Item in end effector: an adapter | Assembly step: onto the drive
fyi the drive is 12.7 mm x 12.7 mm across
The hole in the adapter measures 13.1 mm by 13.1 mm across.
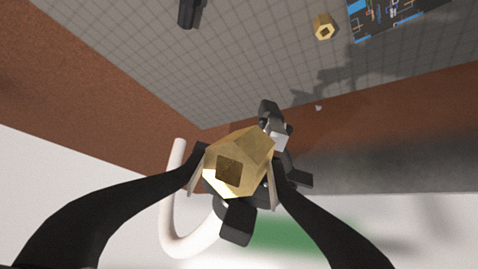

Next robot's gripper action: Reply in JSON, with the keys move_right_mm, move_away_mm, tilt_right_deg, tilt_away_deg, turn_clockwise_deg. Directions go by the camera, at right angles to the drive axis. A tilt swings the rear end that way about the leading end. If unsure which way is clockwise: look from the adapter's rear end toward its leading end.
{"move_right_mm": 16.3, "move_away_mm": 4.7, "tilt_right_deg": 18, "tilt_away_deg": 8, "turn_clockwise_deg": 7}

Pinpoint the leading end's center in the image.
(252,147)

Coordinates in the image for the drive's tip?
(277,141)

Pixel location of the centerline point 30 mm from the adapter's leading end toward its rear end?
(232,167)

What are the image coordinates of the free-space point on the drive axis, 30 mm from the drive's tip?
(283,163)

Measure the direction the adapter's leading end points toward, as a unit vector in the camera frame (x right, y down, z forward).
[0.39, -0.25, 0.88]

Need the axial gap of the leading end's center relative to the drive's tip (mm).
14.9 mm

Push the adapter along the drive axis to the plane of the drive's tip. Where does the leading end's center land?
(252,138)
